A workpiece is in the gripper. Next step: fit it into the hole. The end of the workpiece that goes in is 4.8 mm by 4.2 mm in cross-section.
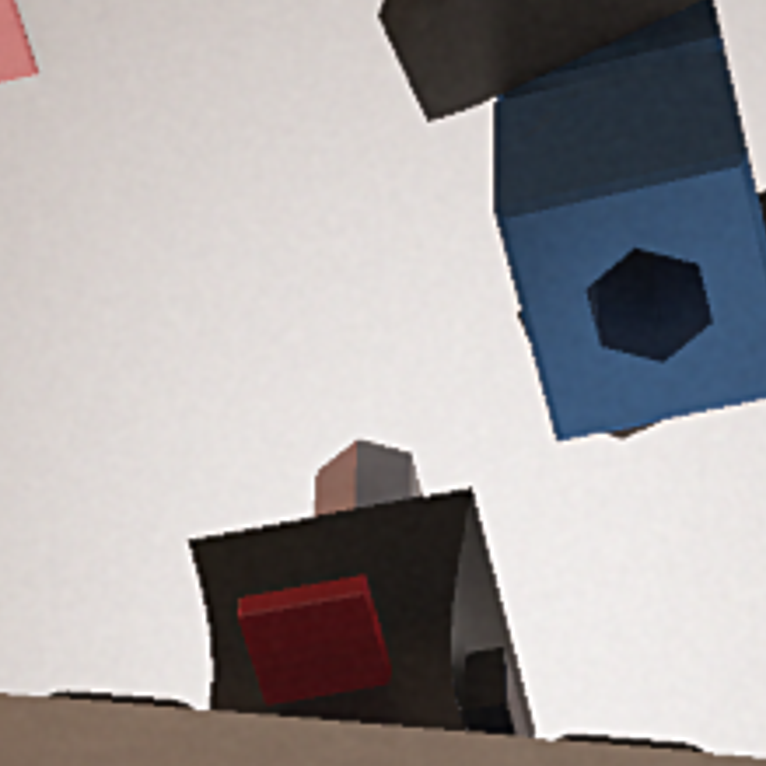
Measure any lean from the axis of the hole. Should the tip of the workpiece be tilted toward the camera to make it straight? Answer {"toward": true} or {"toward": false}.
{"toward": false}

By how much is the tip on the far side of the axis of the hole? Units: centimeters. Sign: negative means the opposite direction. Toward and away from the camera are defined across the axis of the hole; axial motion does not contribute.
0.8

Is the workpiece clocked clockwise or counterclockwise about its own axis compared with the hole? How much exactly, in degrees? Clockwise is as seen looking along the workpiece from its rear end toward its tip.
clockwise, 2°

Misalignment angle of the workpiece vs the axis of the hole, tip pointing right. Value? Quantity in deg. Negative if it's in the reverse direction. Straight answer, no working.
-2

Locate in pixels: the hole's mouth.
(649,305)

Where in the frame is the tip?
(370,482)

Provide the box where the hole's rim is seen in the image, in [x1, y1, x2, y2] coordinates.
[587, 249, 711, 361]

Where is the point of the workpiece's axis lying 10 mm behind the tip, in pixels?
(365,621)

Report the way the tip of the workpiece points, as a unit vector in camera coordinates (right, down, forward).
[0.04, -0.47, 0.88]

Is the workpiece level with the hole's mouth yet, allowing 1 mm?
yes

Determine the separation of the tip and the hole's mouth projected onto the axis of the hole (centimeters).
0.0 cm

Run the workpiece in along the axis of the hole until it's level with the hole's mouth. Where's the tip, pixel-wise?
(370,479)

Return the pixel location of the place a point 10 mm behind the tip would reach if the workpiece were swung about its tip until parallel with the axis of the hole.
(358,611)
